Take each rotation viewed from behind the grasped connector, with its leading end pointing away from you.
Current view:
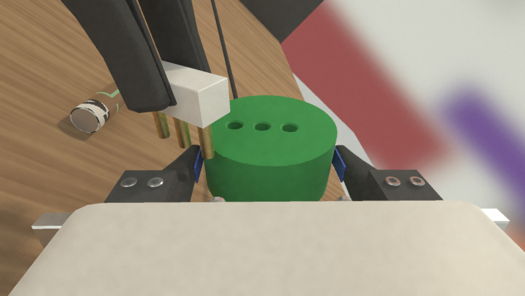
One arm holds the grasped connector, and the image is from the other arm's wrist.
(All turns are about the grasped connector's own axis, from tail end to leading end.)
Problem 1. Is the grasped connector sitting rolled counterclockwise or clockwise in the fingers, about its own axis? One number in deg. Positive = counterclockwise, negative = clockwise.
-10

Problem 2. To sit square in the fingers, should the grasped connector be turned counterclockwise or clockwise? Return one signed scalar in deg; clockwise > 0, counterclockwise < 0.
-10
